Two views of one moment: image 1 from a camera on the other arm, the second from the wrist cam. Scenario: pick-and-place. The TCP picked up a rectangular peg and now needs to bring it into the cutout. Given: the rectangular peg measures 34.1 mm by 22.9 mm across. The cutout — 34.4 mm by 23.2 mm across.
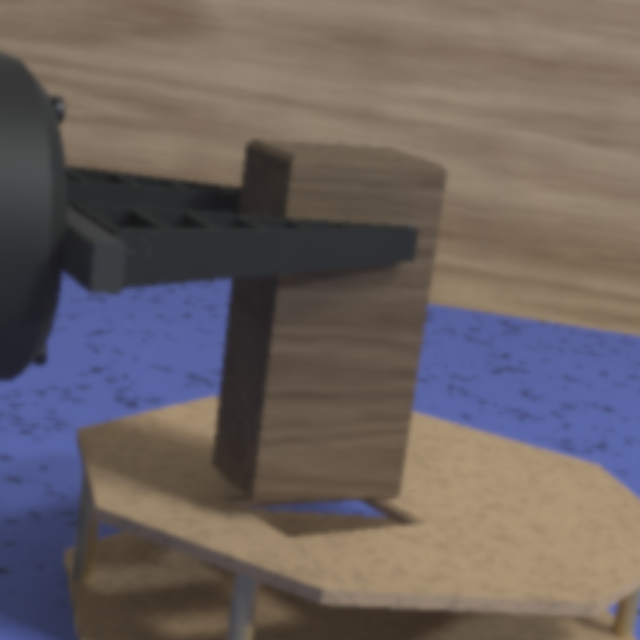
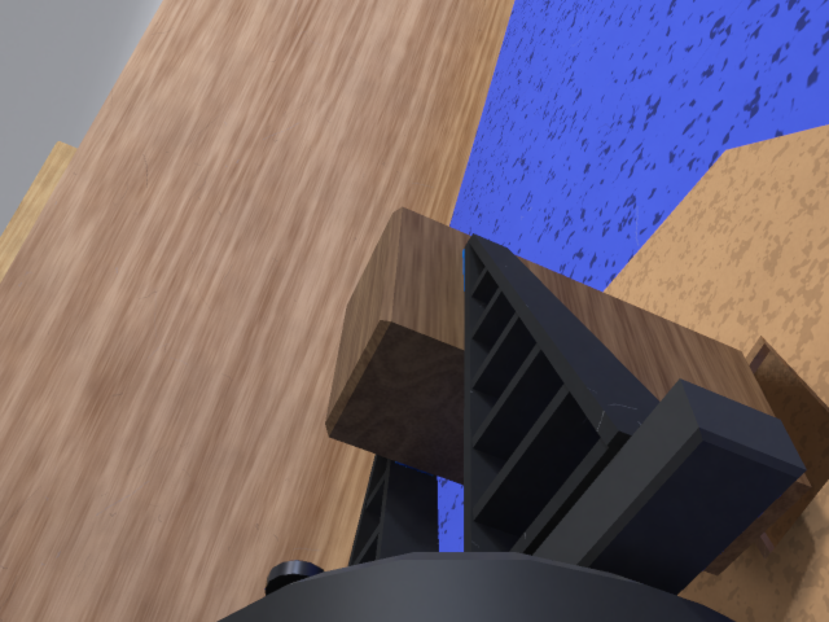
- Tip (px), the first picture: [304, 485]
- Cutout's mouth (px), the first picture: [325, 509]
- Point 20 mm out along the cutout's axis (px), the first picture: [338, 420]
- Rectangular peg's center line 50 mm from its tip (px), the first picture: [333, 255]
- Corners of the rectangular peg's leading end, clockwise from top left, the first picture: [218, 471], [349, 467], [391, 499], [255, 505]
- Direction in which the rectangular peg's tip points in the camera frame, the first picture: [-0.11, 0.95, 0.30]
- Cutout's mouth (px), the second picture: [762, 438]
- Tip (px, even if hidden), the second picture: [736, 459]
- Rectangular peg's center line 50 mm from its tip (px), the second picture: [480, 358]
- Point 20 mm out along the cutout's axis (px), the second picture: [666, 399]
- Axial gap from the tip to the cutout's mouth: 4.3 mm
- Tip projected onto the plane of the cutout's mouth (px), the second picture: [756, 467]
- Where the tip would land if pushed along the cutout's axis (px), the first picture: [301, 504]
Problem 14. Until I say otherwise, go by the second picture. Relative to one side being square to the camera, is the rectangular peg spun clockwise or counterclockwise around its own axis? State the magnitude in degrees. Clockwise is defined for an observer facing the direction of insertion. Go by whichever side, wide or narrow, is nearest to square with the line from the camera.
Clockwise, 33°
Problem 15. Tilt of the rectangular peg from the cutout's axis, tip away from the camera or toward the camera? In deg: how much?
Away, 1°
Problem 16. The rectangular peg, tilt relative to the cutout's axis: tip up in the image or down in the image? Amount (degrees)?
0°
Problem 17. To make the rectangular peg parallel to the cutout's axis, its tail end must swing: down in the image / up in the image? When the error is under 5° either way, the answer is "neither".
neither
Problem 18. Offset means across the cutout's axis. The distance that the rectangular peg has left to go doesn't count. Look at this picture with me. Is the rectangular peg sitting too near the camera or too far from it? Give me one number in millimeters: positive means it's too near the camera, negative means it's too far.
+1.5 mm
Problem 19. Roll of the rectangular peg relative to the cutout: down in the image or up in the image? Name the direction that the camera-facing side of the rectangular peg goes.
Down
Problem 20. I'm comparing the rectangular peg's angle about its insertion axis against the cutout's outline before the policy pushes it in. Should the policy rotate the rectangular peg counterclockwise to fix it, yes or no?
Yes.
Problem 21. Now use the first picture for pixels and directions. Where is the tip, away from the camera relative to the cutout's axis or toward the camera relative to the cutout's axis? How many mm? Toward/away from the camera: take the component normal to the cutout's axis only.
Away, 1.3 mm
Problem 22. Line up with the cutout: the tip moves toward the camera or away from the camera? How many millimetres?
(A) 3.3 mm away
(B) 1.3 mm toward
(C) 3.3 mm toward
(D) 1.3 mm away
B
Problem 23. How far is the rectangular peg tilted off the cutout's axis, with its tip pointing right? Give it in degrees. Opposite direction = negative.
1
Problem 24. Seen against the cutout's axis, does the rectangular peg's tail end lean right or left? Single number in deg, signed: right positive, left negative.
-1
